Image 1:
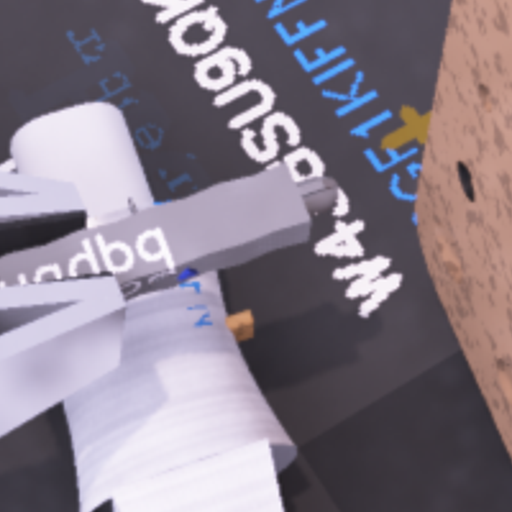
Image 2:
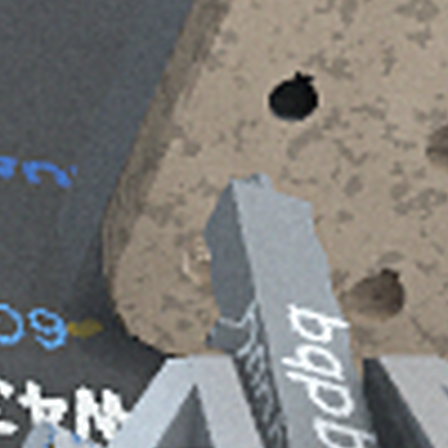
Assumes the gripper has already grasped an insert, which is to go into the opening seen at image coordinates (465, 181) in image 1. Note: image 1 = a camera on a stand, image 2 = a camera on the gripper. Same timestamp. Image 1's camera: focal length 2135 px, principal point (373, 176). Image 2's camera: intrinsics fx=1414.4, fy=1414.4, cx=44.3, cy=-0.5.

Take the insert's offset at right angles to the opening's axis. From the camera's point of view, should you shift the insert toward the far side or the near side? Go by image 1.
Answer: The near side
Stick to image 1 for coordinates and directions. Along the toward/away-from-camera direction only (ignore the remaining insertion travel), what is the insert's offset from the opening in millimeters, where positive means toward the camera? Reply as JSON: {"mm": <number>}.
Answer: {"mm": -5}
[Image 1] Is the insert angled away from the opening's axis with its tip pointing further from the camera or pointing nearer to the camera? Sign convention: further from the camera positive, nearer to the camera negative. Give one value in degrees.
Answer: 0
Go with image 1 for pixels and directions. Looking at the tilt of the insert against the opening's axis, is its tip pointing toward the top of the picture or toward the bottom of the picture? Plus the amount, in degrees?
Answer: 0°
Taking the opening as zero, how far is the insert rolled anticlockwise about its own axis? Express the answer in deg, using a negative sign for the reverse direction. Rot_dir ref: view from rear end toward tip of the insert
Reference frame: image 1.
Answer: -2
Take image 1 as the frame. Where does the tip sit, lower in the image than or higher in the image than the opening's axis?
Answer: higher
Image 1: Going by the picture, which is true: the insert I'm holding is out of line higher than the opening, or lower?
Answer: higher
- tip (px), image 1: (335, 188)
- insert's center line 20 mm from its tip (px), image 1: (185, 239)
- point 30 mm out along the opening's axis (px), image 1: (240, 259)
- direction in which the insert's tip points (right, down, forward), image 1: [0.93, -0.31, 0.21]
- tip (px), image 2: (248, 187)
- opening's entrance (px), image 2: (293, 100)
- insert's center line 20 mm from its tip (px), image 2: (279, 317)
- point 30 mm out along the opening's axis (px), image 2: (347, 271)
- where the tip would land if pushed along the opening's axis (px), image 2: (230, 110)
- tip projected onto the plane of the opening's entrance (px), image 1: (444, 151)
